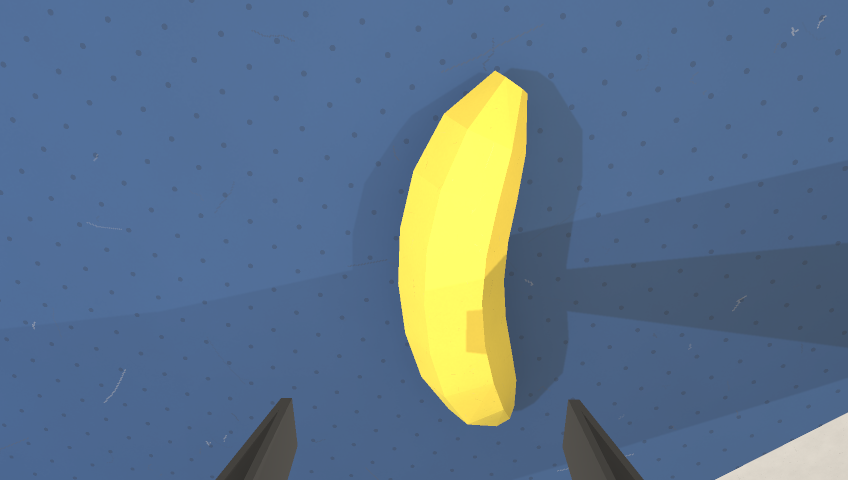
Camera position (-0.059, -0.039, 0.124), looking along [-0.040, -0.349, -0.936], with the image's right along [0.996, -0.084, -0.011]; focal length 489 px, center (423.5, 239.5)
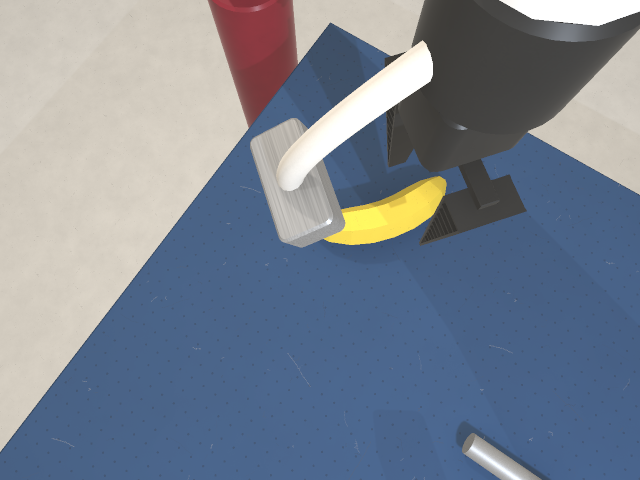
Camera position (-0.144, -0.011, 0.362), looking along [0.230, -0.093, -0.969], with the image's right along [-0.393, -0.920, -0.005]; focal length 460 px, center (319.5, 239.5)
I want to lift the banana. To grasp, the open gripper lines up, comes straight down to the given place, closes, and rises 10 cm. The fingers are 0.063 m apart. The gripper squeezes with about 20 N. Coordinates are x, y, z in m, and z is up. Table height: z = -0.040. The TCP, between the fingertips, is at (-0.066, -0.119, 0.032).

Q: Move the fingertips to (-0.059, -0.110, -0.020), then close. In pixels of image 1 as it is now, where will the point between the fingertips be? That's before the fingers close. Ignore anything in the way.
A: (447, 289)

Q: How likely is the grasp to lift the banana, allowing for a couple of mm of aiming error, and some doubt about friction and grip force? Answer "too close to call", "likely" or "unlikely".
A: too close to call

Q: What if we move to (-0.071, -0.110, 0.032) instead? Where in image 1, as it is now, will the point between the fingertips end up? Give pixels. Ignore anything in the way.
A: (403, 393)

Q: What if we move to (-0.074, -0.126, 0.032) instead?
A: (399, 449)

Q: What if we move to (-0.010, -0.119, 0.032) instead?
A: (671, 408)

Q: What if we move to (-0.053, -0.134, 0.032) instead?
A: (488, 471)

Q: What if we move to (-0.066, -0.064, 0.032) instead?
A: (407, 197)

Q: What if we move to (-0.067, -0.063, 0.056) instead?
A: (392, 232)
